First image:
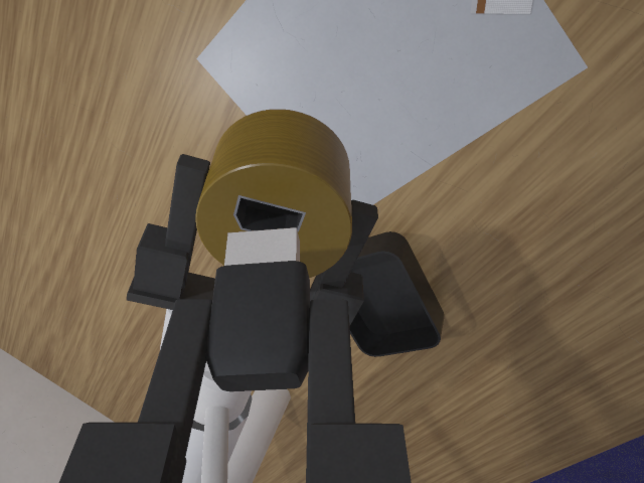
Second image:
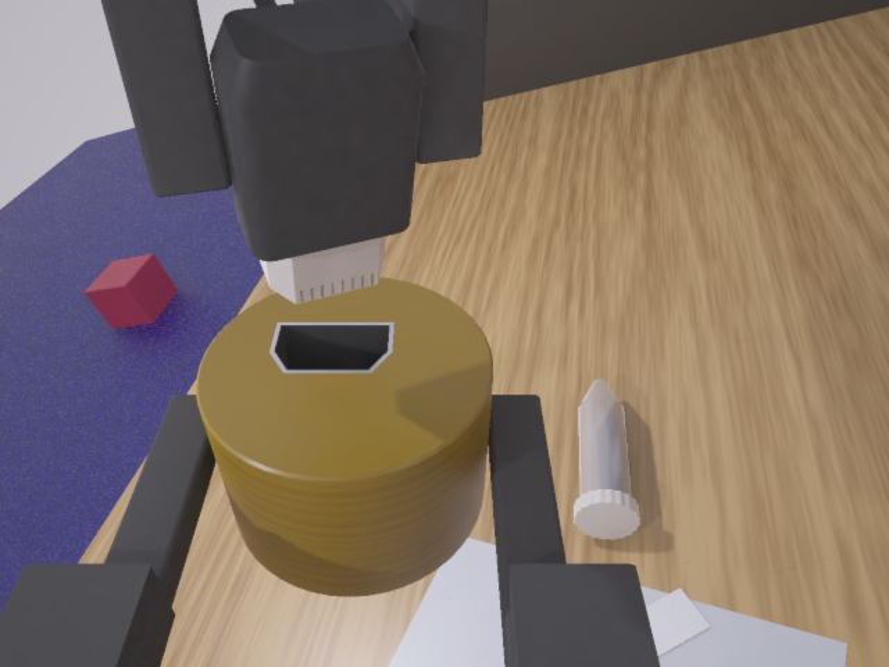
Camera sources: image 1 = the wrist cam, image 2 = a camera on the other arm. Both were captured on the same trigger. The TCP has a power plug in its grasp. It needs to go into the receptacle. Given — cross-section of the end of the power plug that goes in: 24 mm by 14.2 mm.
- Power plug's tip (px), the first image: [266, 241]
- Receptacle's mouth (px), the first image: [267, 219]
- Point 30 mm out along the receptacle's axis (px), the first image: [259, 275]
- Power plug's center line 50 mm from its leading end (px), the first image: [258, 378]
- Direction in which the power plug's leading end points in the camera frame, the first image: [-0.01, -0.82, 0.57]
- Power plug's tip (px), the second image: [326, 269]
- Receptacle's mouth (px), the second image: [331, 346]
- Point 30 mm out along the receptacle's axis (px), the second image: [315, 226]
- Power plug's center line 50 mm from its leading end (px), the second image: [317, 34]
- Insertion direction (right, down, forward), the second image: [0.00, 0.75, 0.66]
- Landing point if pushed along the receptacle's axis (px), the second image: [334, 333]
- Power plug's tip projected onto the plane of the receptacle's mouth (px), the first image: [270, 211]

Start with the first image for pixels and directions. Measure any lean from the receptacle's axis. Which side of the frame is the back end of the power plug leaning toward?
Right

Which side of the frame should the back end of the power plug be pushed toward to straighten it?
Left

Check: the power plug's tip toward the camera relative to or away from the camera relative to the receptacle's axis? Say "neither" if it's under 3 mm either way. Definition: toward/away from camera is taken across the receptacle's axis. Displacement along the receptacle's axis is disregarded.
Toward

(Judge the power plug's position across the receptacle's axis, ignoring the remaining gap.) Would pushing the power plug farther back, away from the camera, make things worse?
No

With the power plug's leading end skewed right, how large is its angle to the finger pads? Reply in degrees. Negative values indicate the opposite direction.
-1

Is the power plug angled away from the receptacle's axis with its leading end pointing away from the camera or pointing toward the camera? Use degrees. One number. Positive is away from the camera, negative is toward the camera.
-12

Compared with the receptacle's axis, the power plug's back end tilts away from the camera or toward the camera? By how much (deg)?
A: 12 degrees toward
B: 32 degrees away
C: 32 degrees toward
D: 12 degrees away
D

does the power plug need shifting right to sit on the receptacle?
no

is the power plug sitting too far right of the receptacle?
yes

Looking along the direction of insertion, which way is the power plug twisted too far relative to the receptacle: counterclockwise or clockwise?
counterclockwise
